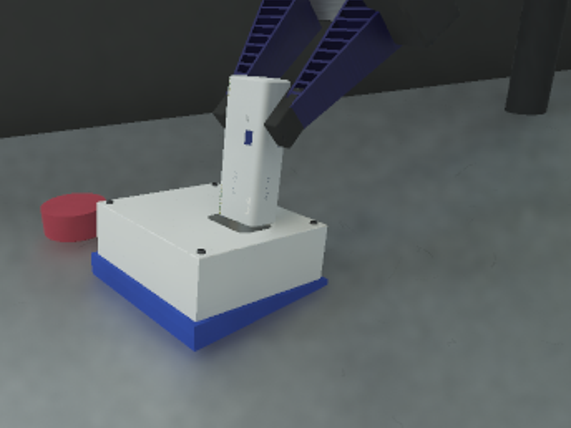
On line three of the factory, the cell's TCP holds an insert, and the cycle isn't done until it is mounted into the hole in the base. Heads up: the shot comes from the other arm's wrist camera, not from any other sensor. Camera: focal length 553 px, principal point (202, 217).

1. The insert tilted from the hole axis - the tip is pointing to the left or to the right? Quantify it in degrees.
Left, 1 deg
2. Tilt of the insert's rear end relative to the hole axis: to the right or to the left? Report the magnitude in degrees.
Right, 1 deg
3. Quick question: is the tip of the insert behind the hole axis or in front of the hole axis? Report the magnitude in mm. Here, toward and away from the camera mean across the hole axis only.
Can't tell exactly from this view: probably between 2.0 mm in front and 10.0 mm behind. A closer look or another angle would help.
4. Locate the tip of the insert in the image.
(246, 219)
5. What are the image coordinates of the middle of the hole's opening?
(239, 221)
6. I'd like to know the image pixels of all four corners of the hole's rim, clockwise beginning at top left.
(203, 216), (235, 209), (275, 226), (242, 234)
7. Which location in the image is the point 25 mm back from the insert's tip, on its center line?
(250, 176)
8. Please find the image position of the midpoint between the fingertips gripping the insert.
(249, 130)
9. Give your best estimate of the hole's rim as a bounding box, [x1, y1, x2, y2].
[203, 209, 275, 234]
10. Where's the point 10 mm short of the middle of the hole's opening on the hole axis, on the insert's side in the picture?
(240, 204)
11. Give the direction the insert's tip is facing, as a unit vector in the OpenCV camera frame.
[-0.07, 0.95, 0.30]
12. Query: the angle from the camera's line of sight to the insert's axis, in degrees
73 deg
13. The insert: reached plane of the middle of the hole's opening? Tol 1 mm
Yes
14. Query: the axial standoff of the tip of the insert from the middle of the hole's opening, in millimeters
0.6 mm
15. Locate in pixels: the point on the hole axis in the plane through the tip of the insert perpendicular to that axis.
(239, 220)
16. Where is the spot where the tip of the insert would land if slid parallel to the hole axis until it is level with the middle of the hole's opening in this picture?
(246, 220)
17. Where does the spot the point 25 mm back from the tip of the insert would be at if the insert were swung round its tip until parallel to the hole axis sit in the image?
(249, 176)
